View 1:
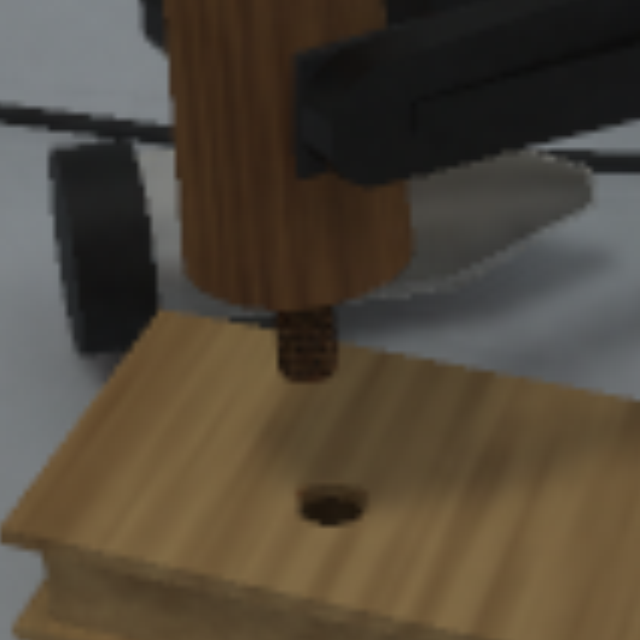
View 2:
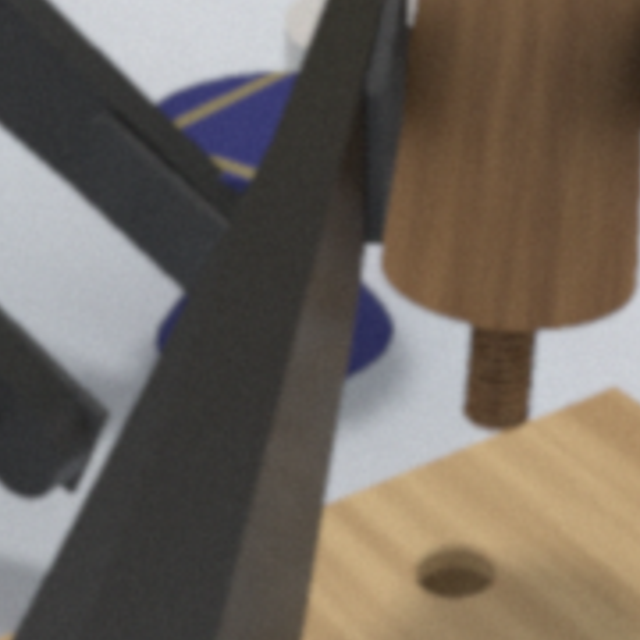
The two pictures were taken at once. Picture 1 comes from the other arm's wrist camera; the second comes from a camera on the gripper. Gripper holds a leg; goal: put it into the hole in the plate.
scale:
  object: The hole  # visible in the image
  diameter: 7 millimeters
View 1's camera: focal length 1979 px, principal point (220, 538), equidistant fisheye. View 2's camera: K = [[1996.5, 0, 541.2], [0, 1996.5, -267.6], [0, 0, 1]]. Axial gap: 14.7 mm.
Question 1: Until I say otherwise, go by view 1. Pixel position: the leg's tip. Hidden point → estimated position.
(309, 369)

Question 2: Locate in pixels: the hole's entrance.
(331, 501)

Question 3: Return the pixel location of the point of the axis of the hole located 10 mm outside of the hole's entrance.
(331, 422)

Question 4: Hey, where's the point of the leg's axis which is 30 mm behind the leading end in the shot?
(282, 92)

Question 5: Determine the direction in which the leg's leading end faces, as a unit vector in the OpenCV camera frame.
[0.10, 0.79, 0.61]

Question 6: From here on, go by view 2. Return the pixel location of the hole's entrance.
(455, 570)

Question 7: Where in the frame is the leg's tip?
(495, 415)

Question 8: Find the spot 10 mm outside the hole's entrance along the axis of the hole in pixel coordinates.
(456, 466)

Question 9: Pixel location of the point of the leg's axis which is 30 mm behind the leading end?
(526, 81)

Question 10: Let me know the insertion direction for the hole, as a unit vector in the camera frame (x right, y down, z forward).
[-0.02, 0.97, 0.22]

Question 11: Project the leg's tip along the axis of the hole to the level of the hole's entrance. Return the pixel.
(493, 567)

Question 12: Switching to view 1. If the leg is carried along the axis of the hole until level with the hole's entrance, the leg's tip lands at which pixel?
(309, 486)

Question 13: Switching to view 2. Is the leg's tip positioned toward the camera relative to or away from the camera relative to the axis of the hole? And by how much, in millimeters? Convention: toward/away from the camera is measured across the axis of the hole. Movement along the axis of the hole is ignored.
Away, 0.3 mm

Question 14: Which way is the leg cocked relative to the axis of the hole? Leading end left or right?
Left

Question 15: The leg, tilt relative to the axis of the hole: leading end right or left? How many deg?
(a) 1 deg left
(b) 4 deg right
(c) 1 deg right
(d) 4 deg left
d

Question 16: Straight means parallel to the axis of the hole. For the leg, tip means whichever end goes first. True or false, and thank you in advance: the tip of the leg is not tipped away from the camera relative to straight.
True

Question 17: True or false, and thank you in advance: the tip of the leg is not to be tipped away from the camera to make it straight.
False
